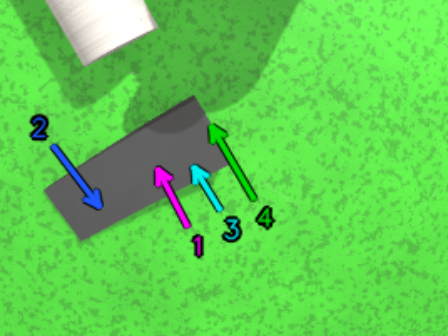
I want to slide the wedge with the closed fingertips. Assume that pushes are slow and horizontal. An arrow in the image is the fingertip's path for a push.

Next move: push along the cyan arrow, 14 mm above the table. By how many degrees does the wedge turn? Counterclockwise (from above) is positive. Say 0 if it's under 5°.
9
